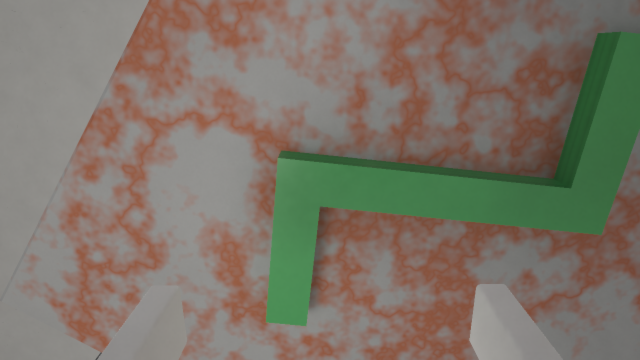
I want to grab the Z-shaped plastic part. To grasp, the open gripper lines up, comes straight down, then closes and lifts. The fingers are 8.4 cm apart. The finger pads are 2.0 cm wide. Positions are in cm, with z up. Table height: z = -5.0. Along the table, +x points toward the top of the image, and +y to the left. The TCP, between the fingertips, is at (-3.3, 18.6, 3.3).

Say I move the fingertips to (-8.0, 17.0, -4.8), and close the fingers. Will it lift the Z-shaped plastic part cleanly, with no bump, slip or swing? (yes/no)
no
